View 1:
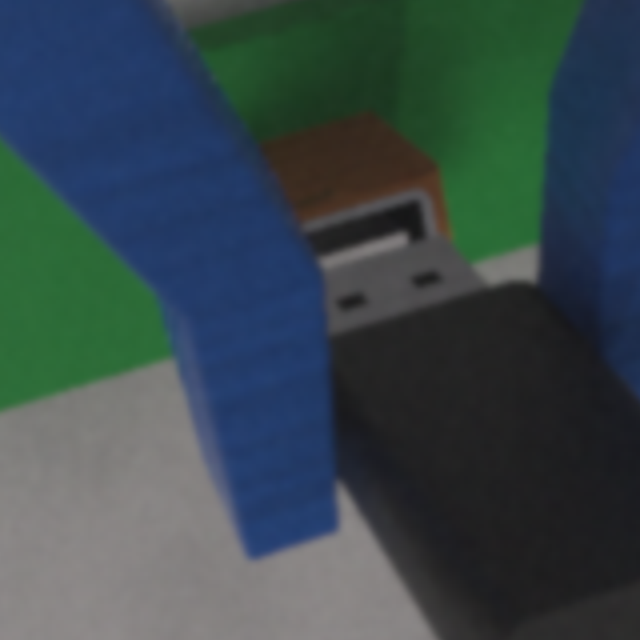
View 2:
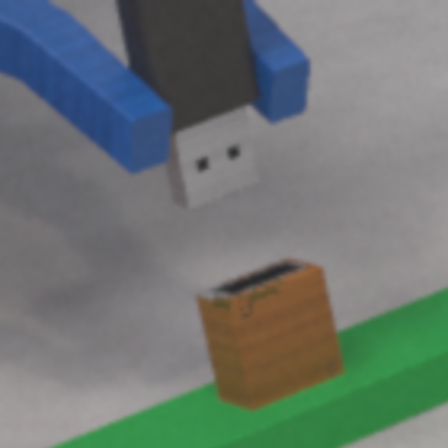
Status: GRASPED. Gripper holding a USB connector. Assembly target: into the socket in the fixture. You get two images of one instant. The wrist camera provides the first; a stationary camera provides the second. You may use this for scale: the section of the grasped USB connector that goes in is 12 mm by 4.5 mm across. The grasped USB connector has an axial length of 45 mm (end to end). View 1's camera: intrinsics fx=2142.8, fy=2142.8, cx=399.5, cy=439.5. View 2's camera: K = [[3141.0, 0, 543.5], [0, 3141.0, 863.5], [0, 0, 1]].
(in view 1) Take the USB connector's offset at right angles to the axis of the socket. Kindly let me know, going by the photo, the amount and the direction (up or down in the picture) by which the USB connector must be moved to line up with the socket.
Down, 2.0 mm

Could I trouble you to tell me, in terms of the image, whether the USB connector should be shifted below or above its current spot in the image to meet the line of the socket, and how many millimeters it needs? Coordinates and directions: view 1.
Below, 2.0 mm

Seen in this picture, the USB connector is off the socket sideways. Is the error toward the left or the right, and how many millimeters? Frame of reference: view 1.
Toward the left, 2.8 mm

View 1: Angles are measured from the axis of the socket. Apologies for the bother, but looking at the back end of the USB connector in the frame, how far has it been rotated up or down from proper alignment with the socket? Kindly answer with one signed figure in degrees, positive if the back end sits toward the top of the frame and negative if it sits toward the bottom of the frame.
-6°

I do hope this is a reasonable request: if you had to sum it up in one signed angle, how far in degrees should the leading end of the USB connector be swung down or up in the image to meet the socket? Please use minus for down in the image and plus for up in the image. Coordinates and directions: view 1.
-6°

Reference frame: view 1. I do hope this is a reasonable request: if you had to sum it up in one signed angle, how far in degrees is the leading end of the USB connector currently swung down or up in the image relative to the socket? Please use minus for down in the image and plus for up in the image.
+6°
